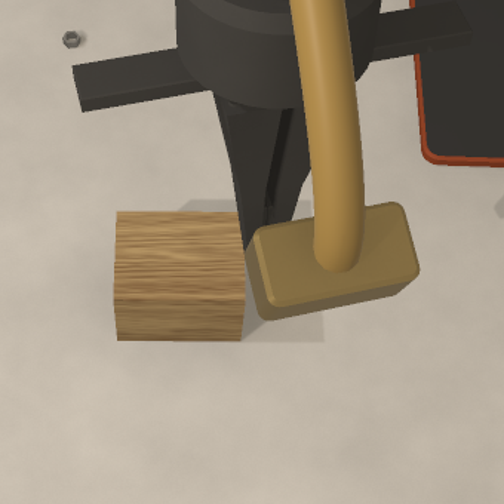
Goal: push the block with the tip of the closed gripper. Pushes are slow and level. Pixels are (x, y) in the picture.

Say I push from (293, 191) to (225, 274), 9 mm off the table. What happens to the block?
It slides, and turns clockwise by about 20° (seen from above).
